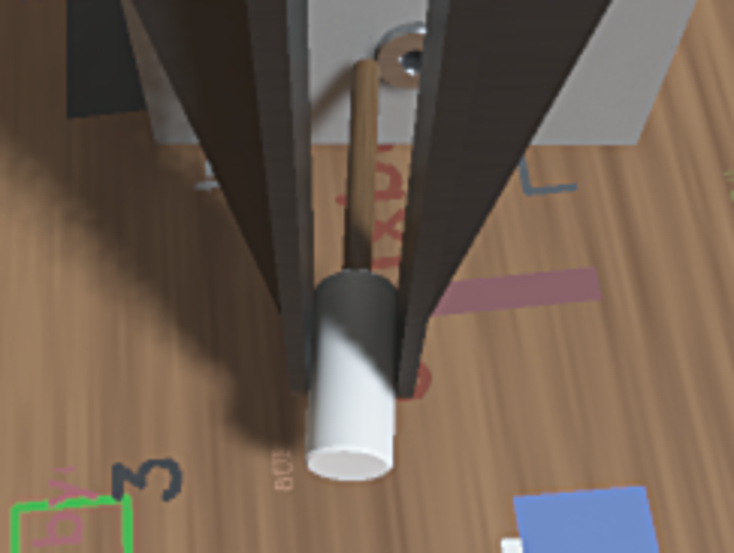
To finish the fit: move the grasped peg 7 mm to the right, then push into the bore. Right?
Yes. It's already straight, so go ahead.

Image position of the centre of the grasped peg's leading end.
(366, 66)

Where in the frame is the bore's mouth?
(415, 62)

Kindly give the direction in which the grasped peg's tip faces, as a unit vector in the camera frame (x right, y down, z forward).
[0.08, -0.93, 0.35]

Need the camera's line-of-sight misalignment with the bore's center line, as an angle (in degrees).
47

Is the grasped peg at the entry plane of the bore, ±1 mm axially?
yes

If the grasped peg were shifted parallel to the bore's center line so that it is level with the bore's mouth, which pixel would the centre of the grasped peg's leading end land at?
(366, 65)
